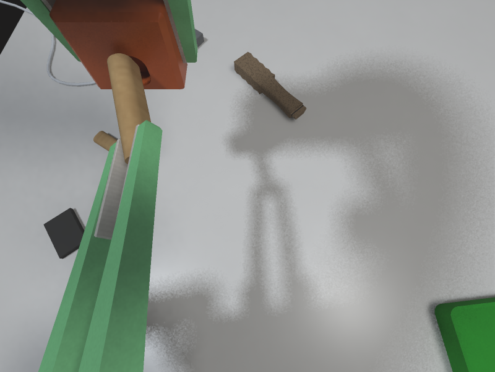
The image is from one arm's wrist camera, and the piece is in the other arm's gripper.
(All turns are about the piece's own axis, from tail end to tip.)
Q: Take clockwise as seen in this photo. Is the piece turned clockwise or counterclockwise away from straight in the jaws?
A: Clockwise

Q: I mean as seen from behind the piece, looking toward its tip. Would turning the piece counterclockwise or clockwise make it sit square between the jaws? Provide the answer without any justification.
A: Counterclockwise

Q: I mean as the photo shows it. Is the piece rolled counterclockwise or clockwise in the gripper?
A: Clockwise
